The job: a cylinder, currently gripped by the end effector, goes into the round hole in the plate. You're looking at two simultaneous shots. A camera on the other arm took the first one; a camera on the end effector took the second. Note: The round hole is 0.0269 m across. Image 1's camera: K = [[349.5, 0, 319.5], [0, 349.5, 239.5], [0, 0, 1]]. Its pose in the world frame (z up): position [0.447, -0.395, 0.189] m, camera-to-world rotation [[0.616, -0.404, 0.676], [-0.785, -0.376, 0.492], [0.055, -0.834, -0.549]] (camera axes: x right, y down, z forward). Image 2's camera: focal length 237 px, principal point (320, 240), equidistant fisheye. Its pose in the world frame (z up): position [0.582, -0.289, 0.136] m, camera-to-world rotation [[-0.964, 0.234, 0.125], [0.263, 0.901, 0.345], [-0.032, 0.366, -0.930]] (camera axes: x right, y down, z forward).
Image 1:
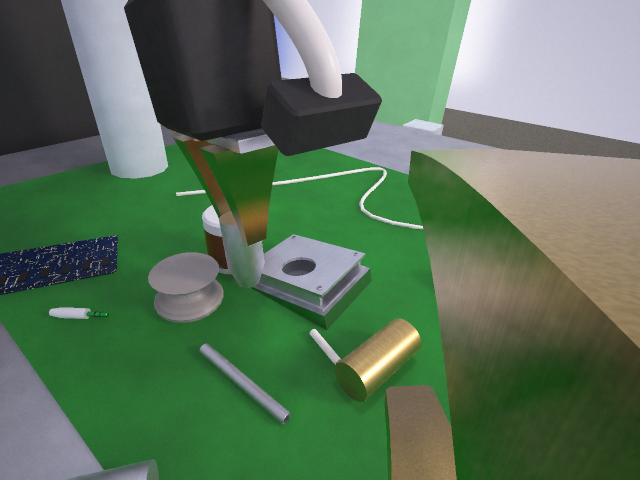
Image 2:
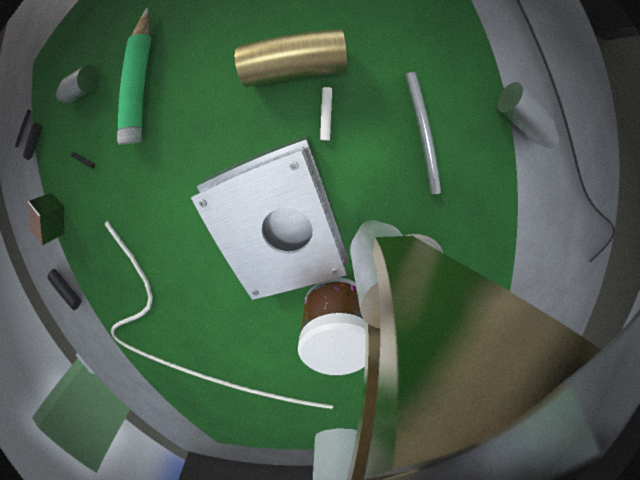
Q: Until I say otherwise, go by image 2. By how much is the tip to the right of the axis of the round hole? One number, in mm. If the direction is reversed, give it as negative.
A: 42.9
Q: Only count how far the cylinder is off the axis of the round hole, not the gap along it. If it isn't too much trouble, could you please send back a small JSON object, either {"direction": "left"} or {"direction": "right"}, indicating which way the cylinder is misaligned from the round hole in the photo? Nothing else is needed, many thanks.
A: {"direction": "right"}
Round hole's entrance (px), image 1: (298, 266)
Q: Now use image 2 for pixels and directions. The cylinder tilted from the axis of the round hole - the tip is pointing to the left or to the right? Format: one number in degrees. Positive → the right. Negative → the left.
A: 2
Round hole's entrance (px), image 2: (286, 231)
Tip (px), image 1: (248, 281)
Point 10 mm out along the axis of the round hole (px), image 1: (297, 255)
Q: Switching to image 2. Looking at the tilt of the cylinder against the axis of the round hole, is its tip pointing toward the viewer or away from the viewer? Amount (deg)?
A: Away, 2°
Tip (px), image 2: (372, 233)
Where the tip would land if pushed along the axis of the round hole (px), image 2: (369, 227)
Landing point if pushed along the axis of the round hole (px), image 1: (250, 289)
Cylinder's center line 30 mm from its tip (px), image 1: (243, 244)
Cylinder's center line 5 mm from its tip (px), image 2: (373, 238)
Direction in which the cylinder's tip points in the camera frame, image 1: [0.03, 0.88, 0.48]
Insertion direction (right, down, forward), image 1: [0.07, 0.88, 0.47]
